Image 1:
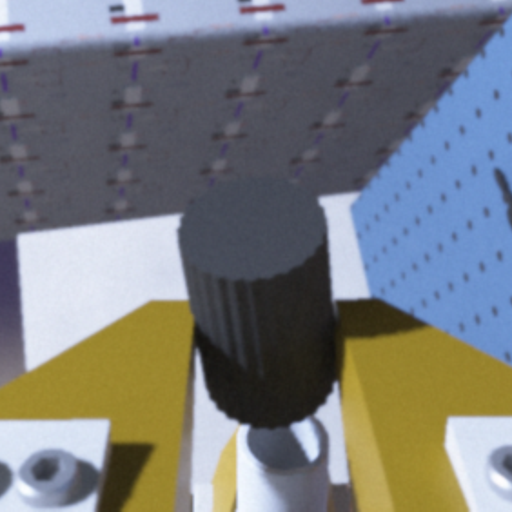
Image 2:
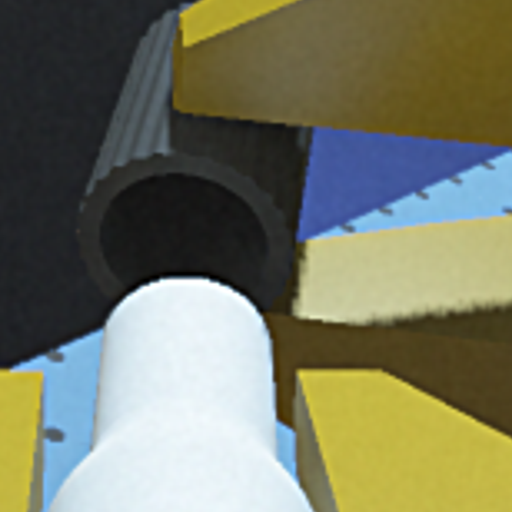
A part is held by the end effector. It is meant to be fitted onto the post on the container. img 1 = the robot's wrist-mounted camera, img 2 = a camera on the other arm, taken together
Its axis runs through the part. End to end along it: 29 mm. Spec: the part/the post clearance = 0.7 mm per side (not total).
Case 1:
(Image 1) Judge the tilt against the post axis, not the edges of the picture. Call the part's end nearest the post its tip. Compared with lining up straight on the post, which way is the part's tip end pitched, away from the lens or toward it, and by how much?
Away from the lens, 8°
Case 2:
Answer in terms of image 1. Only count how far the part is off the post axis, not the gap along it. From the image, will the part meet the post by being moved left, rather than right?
No
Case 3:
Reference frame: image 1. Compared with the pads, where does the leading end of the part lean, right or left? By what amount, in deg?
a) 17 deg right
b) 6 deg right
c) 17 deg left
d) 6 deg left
b
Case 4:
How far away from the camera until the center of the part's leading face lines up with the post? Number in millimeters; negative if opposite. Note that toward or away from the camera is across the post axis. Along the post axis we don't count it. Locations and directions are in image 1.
-0.3
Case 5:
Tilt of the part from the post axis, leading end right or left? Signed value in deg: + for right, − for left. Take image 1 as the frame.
+5
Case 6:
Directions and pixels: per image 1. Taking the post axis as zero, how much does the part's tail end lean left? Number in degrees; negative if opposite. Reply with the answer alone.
+5
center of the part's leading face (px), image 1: (270, 370)
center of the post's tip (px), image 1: (283, 438)
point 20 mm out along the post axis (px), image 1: (286, 336)
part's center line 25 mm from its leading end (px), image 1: (254, 247)
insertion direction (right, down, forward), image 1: [0.00, 0.92, 0.40]
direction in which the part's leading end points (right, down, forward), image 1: [0.11, 0.85, 0.52]
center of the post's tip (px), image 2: (186, 350)
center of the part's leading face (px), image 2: (183, 245)
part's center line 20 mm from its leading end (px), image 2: (213, 126)
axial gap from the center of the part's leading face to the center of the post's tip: 13.2 mm
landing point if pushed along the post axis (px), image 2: (181, 328)
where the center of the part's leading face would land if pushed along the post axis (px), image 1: (269, 436)
